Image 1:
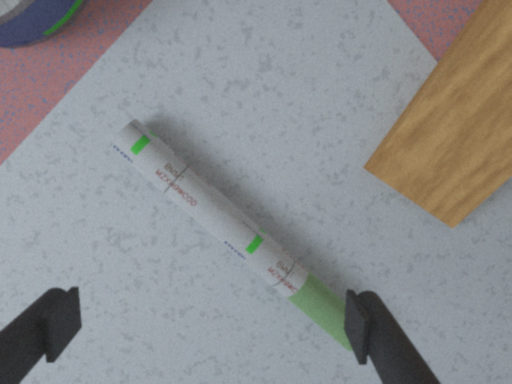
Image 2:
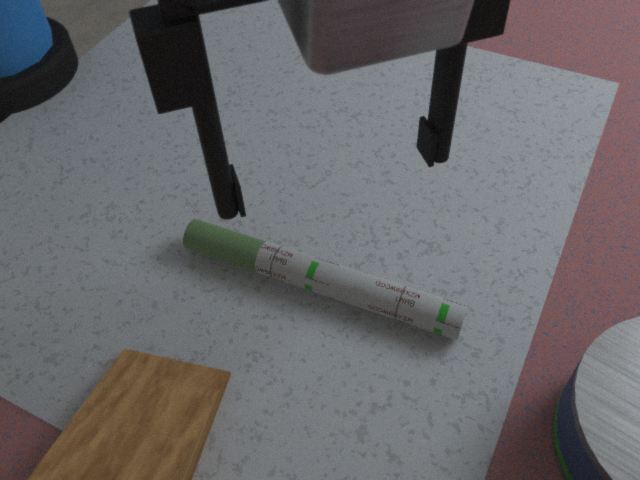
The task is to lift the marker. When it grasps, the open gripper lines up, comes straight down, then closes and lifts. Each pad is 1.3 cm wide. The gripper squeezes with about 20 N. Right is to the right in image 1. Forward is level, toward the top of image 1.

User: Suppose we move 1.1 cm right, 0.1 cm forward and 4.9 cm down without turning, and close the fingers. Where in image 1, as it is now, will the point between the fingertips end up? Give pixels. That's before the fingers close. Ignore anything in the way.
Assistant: (251, 248)

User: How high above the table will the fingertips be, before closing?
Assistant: 2.0 cm

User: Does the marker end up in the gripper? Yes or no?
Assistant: No
